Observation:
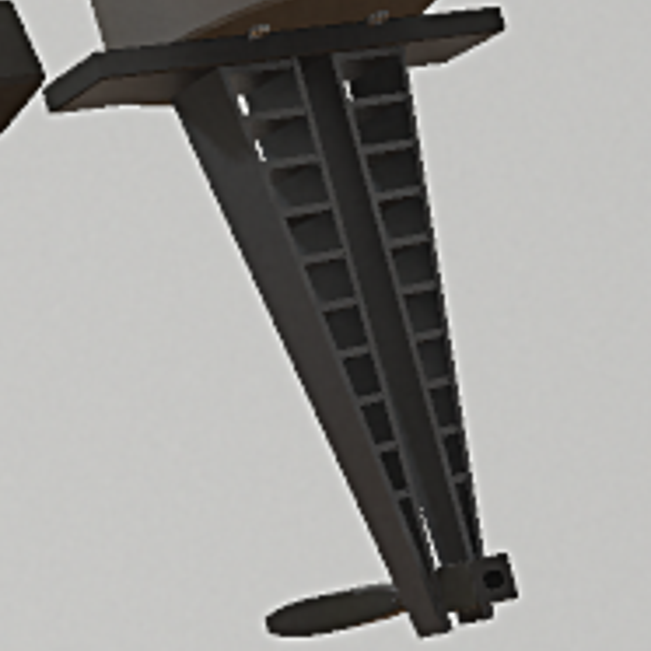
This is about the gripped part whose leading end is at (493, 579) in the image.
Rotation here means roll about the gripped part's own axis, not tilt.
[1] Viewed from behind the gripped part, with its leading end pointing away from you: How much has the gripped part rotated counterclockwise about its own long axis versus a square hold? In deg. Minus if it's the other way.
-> 3
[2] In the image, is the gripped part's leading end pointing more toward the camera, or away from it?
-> Toward
